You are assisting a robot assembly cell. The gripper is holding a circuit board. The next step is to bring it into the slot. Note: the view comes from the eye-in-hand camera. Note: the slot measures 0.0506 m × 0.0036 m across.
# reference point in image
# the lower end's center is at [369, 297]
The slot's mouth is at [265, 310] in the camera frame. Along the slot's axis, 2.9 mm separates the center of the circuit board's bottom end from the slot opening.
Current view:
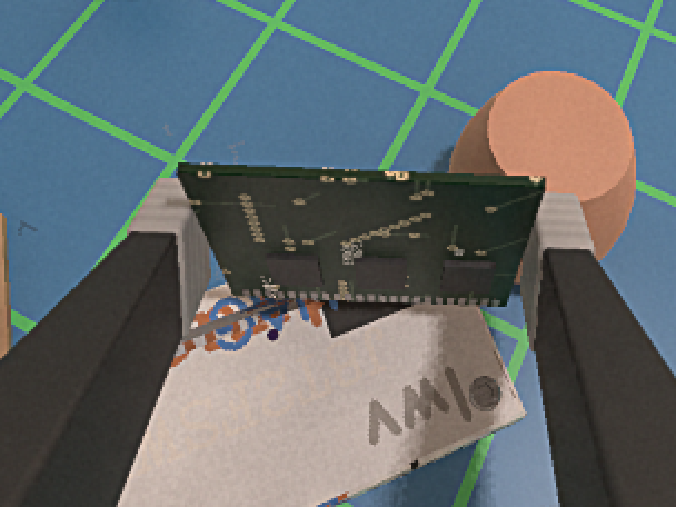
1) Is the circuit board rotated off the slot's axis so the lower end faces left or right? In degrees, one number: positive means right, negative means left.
0.9
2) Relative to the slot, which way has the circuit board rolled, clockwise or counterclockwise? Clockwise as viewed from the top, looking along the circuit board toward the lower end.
Clockwise
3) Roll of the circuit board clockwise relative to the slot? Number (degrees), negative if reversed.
24.4
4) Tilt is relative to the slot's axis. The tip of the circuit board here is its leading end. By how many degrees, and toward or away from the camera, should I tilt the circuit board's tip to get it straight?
2.6 degrees, away from the camera.
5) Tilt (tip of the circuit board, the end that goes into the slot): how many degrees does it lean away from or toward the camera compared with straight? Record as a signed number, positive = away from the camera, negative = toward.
-2.6°
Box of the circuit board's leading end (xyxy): [236, 287, 502, 307]
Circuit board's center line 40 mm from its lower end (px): [363, 204]
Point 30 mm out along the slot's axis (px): [245, 255]
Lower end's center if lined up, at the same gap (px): [263, 306]
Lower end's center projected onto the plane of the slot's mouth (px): [369, 302]
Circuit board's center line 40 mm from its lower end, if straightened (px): [370, 215]
